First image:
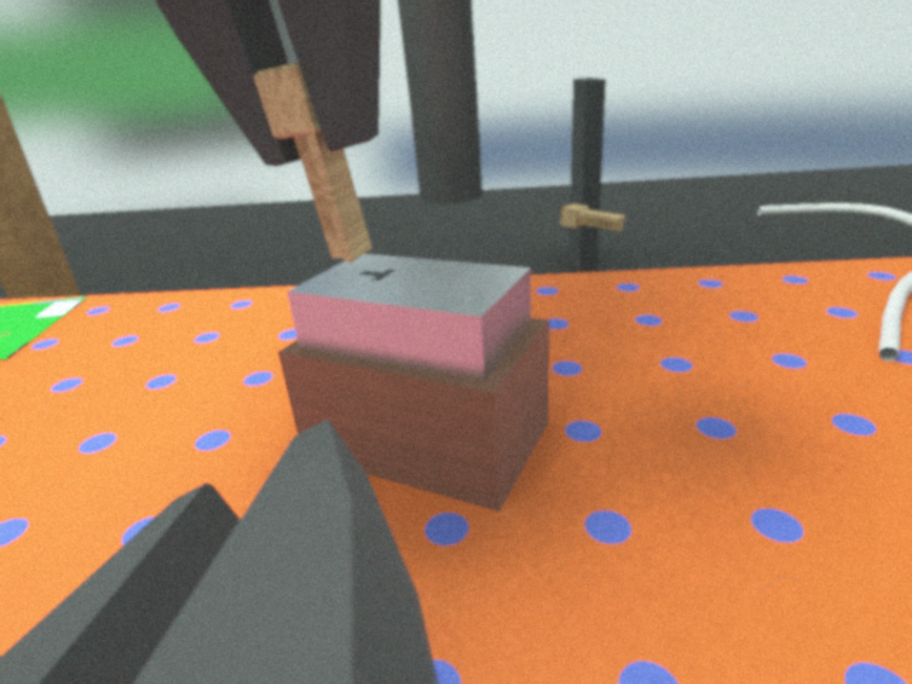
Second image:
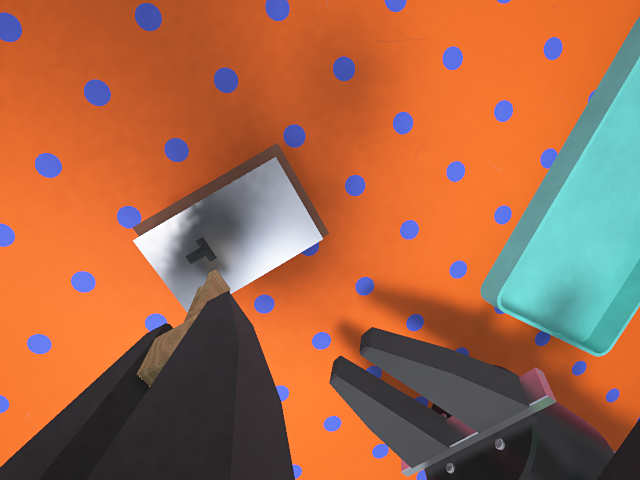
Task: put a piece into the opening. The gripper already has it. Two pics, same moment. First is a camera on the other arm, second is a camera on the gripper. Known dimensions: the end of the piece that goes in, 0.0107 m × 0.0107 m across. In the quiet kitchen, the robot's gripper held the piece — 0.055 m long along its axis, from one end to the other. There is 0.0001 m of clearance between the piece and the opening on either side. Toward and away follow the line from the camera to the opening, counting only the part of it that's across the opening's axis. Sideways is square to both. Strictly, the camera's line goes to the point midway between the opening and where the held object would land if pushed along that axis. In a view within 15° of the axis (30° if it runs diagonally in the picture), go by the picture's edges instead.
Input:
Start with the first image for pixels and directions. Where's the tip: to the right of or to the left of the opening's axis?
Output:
Left

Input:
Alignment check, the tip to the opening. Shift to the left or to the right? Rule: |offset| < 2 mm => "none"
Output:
Right

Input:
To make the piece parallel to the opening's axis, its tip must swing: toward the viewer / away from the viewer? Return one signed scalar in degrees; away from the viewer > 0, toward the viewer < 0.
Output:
-1

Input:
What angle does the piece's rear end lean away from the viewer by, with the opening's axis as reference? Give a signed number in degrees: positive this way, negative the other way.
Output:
-1

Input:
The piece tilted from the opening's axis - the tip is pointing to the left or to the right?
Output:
Right

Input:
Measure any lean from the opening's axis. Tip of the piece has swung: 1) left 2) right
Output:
2

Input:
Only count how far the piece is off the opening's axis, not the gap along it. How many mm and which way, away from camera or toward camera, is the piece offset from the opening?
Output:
10 mm toward the camera.

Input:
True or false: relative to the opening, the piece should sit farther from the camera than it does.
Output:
True
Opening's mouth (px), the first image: (374, 273)
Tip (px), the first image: (349, 255)
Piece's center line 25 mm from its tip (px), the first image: (325, 176)
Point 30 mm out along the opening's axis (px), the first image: (362, 184)
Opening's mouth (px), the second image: (199, 254)
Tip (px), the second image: (212, 285)
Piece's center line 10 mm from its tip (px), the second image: (208, 297)
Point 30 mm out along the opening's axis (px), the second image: (184, 276)
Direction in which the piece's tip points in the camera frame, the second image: [-0.12, -0.34, 0.93]
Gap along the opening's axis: 11 mm
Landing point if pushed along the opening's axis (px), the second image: (215, 277)
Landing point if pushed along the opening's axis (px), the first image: (354, 286)
